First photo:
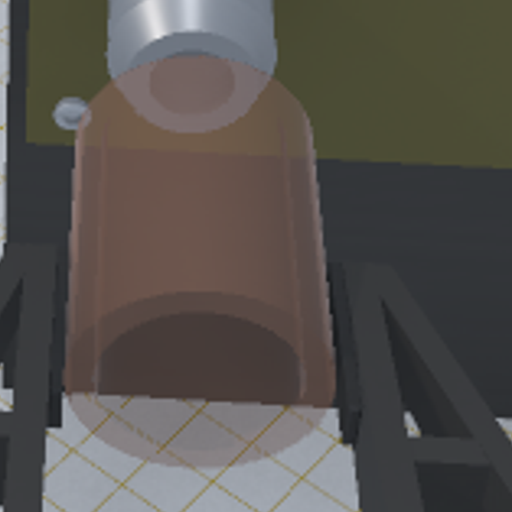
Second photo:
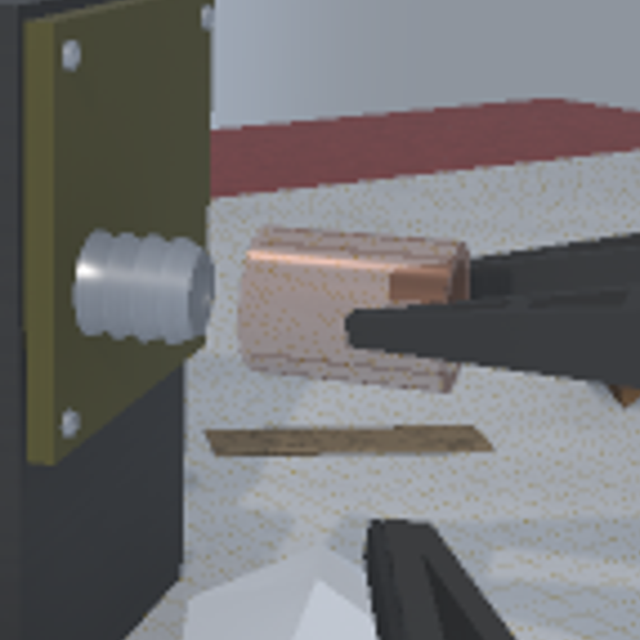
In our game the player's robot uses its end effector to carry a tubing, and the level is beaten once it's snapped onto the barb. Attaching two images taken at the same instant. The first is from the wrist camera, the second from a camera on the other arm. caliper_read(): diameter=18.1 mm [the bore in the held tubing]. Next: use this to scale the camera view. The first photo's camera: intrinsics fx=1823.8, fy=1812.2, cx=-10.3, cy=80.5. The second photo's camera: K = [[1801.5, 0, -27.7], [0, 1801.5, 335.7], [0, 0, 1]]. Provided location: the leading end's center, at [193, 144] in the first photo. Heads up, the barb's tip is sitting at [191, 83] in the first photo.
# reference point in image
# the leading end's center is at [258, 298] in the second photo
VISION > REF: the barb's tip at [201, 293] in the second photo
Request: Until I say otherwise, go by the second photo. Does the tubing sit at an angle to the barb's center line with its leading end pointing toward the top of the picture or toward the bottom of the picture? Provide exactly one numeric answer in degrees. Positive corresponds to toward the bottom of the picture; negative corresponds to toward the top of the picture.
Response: 0.0
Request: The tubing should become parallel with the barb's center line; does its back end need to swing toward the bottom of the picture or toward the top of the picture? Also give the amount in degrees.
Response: 0.0°
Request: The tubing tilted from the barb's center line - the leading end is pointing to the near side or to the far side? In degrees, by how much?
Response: 0.0°
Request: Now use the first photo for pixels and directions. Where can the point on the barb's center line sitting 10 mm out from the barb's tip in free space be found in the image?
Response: [193, 148]
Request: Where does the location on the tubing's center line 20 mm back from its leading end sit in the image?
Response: [196, 291]
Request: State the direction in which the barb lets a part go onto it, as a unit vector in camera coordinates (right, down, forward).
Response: [0.07, -0.64, 0.76]
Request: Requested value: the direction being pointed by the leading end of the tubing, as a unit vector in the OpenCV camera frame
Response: [0.07, -0.64, 0.76]
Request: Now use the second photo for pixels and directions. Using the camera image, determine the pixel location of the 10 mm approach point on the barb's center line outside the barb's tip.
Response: [262, 299]
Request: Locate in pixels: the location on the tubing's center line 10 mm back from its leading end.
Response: [320, 304]
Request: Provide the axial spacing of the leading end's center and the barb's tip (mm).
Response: 9.4
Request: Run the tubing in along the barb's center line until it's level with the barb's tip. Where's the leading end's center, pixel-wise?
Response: [201, 293]
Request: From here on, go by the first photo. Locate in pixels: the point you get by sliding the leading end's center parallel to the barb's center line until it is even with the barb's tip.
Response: [191, 83]
